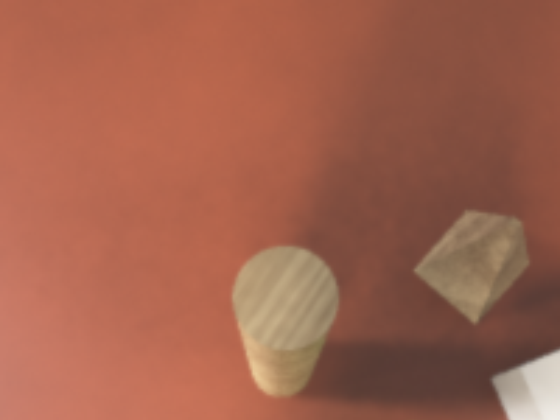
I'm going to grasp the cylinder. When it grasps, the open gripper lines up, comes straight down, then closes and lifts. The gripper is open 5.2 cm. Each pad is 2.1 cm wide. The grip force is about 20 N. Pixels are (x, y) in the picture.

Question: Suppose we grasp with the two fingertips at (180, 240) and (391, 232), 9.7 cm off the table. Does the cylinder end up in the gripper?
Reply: No
